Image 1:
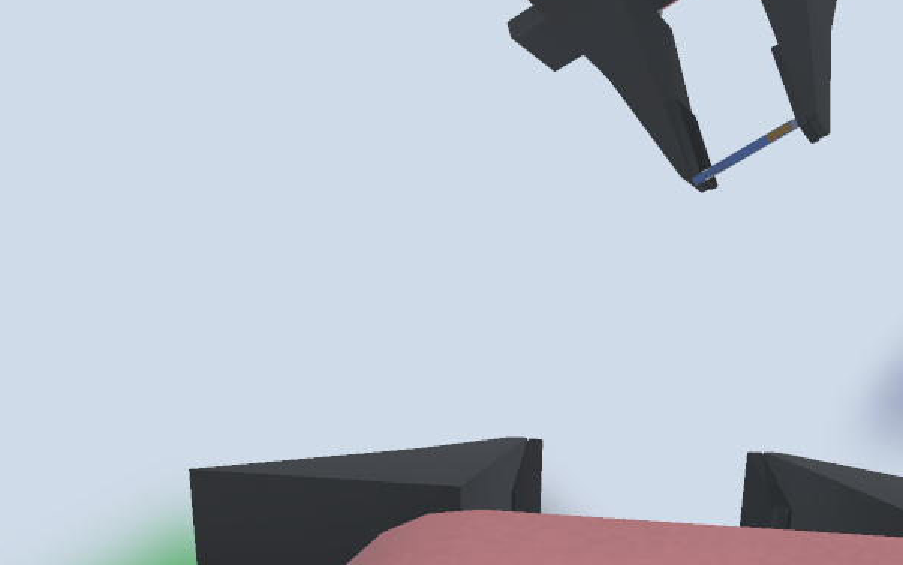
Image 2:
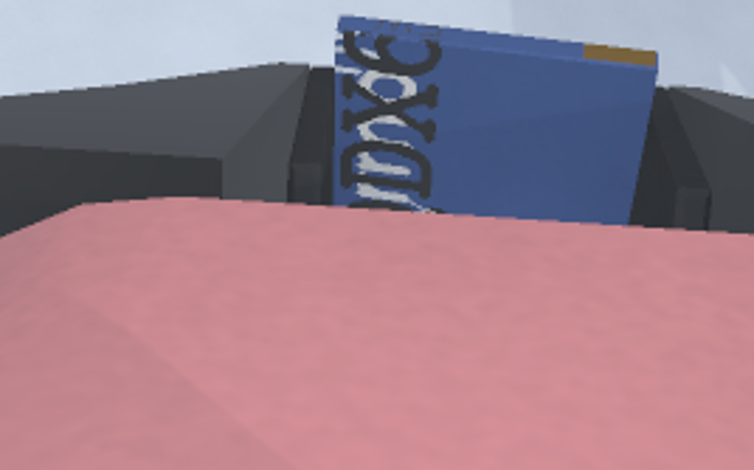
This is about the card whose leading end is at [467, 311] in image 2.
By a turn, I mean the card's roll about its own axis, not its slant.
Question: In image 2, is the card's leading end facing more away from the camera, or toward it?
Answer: away

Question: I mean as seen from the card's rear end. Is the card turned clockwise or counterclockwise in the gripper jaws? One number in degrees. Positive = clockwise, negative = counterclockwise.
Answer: 5

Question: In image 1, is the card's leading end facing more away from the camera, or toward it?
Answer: toward
